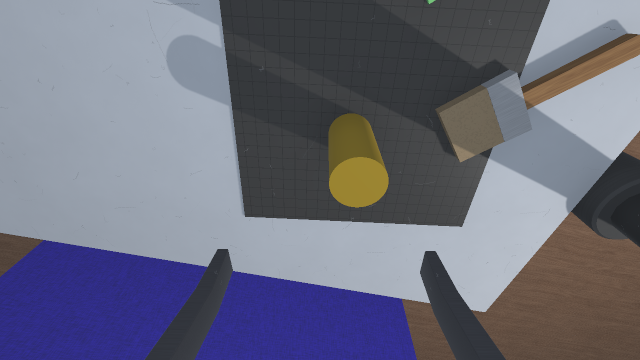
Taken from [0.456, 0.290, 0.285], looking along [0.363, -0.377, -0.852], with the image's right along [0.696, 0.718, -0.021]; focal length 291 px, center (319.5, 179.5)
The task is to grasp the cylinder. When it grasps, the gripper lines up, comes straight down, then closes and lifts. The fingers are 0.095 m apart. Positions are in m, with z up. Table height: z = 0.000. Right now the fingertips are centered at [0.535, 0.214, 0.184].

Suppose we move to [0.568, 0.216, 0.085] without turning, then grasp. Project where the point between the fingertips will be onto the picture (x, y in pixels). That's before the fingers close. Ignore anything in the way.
[355, 189]

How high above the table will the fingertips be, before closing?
0.085 m

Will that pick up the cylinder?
Yes
